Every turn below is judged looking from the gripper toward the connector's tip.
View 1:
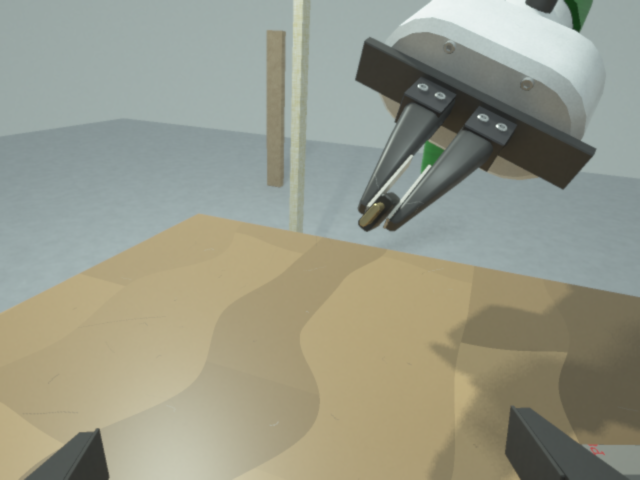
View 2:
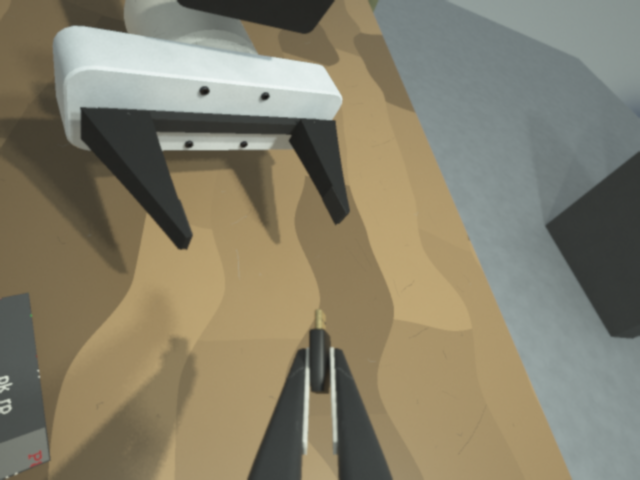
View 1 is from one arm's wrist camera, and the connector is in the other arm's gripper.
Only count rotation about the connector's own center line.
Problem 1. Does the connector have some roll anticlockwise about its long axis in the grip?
Yes
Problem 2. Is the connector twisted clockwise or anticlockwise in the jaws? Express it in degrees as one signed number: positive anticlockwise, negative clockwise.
12
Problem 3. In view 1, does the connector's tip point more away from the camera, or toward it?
Toward
